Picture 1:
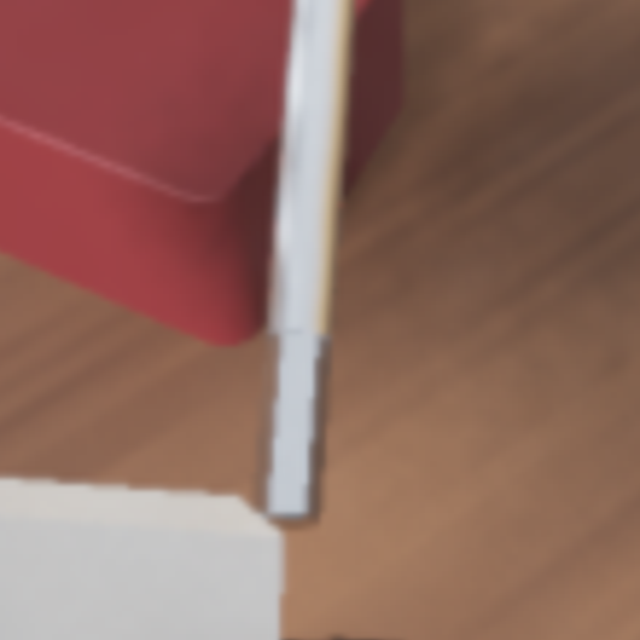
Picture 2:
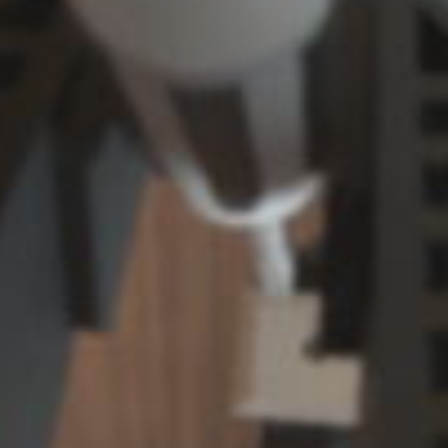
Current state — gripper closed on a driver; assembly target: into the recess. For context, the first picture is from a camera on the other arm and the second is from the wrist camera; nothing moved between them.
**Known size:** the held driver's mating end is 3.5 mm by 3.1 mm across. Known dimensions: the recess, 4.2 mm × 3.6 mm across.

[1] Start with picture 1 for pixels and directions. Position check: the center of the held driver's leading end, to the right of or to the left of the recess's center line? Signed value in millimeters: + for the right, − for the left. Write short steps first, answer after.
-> Tip at [285, 523], recess at [140, 514]
Gap along the axis ≈ 1.1 mm
Pushed straight in, it lands at [284, 544]
Its miss has a component of 146.0 px to the right
Scale that way ≈ 20.43 px/mm
Offset = 146.0 / 20.43 = 7.1 mm
Final answer: 7.1
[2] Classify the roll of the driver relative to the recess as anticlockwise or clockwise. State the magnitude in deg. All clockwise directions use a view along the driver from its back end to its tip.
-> Can't tell exactly from this view: probably between 15 degrees clockwise and 20 degrees anticlockwise. I'd look again from closer, or from another side.
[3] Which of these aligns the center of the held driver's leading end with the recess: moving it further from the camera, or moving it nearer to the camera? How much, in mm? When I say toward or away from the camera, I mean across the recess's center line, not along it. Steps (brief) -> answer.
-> Tip at [285, 523], recess at [140, 514]
Gap along the axis ≈ 1.1 mm
Pushed straight in, it lands at [284, 544]
Its miss has a component of 20.0 px further from the camera
Scale that way ≈ 4.17 px/mm
Offset = 20.0 / 4.17 = 4.8 mm
Final answer: nearer, 4.8 mm
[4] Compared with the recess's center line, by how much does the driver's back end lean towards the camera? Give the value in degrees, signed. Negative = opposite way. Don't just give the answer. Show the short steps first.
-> Tip at [285, 523]
30 mm back along its center line: [323, 15]
If it were straight, that would be at [314, 9]
The difference has a component of 4.4 px further from the camera
At about 8.48 px/mm, that's 4.4 / 8.48 = 0.5 mm
Its back end leans asin(0.5 / 30) = 1° that way, so its tip points nearer to the camera
Final answer: -1
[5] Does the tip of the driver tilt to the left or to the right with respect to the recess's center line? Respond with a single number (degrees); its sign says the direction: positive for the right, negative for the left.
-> -1
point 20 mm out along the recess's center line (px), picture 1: [172, 139]
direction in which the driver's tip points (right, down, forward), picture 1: [-0.05, 0.87, -0.48]
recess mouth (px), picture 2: [316, 348]
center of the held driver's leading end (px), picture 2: [278, 287]
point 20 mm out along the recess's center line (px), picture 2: [319, 339]
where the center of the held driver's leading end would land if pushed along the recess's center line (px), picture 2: [278, 288]
